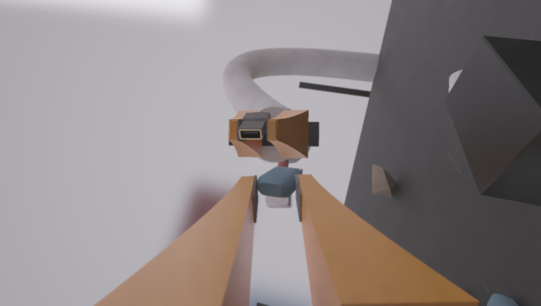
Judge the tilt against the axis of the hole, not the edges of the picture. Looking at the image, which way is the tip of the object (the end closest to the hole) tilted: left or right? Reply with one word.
right
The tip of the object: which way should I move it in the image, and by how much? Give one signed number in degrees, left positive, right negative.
16°
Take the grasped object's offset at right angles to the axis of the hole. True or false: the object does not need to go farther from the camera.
True
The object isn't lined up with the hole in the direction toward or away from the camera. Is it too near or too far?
Too far
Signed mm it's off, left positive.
-32 mm
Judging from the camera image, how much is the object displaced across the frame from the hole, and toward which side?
32 mm toward the right
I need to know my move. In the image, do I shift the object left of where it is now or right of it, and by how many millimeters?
Left of it, 32 mm
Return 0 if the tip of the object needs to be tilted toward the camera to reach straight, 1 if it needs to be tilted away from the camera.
0
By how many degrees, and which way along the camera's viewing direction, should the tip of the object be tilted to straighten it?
15° toward the camera
